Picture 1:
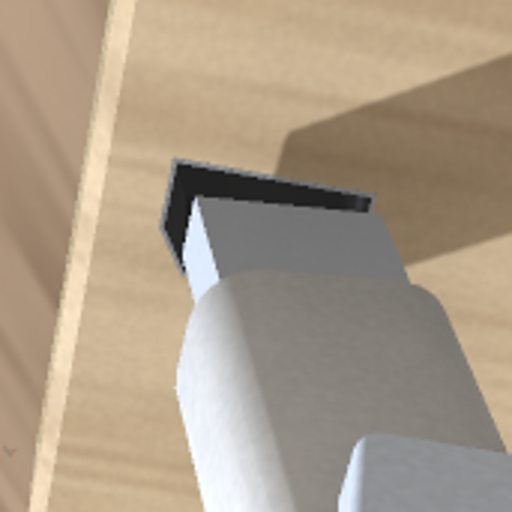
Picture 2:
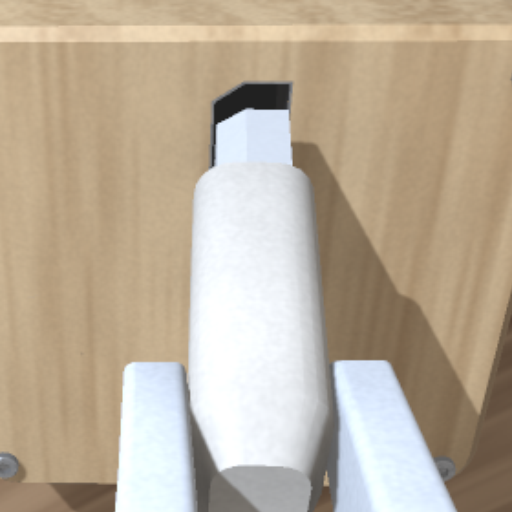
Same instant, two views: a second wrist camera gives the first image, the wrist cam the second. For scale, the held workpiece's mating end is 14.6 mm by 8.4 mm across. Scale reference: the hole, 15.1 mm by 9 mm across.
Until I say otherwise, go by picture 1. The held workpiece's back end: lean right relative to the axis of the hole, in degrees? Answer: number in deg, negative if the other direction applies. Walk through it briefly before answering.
Tip at [276, 252]
20 mm back along its center line: [329, 409]
If it were straight, that would be at [286, 395]
The difference has a component of 42.1 px right
At about 14.68 px/mm, that's 42.1 / 14.68 = 2.9 mm
Its back end leans asin(2.9 / 20) = 8° that way, so its tip points left
=> 8
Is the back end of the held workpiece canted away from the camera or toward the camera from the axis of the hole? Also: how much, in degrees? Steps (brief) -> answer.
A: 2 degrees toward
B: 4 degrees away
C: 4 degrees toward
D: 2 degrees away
Tip at [276, 252]
20 mm back along its center line: [329, 409]
If it were straight, that would be at [286, 395]
The difference has a component of 19.1 px away from the camera
At about 12.4 px/mm, that's 19.1 / 12.4 = 1.5 mm
Its back end leans asin(1.5 / 20) = 4° that way, so its tip points toward the camera
=> B
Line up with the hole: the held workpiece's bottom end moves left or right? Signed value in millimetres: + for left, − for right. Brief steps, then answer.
Tip at [276, 252], hole at [262, 233]
Gap along the axis ≈ 2.5 mm
Pushed straight in, it lands at [275, 236]
Its miss has a component of 12.7 px right
Scale that way ≈ 12.95 px/mm
Offset = 12.7 / 12.95 = 1.0 mm
=> 1.0
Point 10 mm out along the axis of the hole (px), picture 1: [266, 298]
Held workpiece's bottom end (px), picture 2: [248, 159]
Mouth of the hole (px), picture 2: [248, 142]
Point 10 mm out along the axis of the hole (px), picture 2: [253, 180]
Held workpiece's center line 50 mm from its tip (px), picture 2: [257, 475]
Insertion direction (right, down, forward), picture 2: [0.03, -0.64, 0.76]
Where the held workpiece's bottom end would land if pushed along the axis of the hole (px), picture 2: [247, 150]
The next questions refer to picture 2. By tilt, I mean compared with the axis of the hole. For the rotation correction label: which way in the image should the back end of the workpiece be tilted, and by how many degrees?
Right, 4°
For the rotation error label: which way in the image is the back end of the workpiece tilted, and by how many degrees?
Left, 4°
